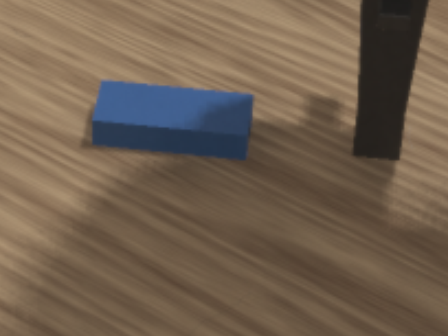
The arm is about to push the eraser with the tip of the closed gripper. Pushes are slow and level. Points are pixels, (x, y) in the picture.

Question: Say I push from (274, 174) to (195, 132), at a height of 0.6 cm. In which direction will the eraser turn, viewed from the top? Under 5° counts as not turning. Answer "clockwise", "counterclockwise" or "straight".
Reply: counterclockwise
